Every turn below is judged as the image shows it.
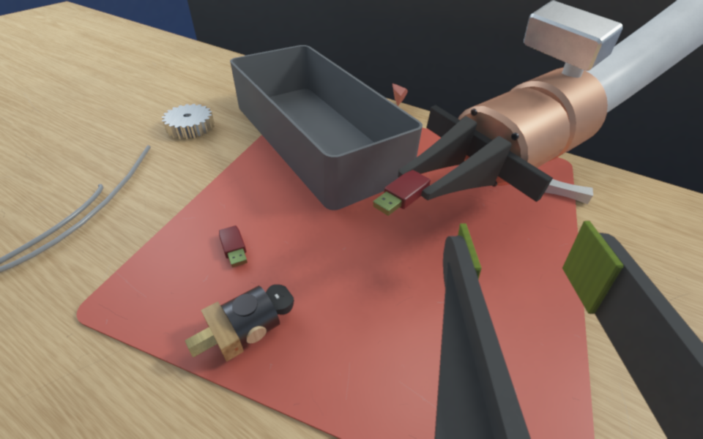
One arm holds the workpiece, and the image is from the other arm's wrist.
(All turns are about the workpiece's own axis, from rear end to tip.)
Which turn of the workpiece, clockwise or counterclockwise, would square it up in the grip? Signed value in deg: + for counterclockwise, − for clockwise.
-5
